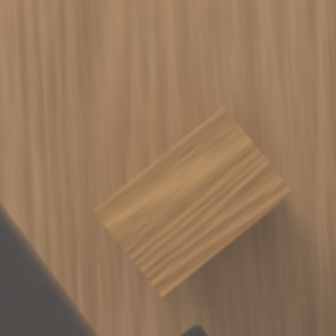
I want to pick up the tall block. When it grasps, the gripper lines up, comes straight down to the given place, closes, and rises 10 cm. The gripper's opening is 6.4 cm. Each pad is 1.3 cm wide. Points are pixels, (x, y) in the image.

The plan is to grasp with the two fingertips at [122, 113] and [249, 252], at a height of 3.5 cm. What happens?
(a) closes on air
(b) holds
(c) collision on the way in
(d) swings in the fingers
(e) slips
b
